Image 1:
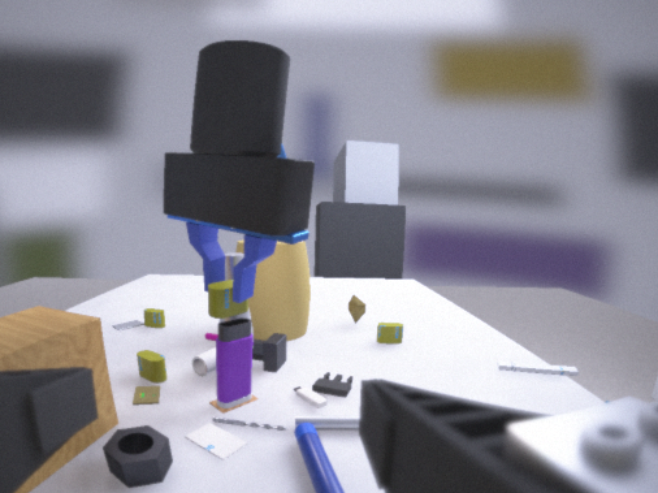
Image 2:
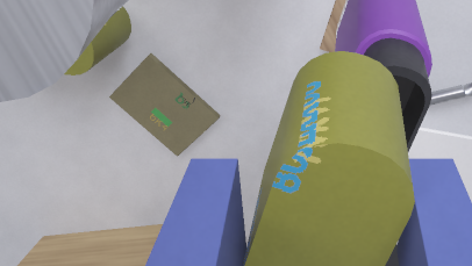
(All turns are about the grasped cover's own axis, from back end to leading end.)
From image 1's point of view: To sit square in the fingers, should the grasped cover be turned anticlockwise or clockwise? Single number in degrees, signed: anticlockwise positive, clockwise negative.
17.1
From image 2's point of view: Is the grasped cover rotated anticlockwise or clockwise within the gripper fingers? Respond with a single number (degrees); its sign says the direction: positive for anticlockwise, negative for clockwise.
-17.1
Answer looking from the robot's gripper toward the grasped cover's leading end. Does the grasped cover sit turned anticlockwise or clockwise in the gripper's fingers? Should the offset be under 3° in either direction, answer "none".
Clockwise
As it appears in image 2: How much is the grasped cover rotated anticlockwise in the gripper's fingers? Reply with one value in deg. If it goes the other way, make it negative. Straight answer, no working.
-17.1
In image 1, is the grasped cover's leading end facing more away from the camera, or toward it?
Away
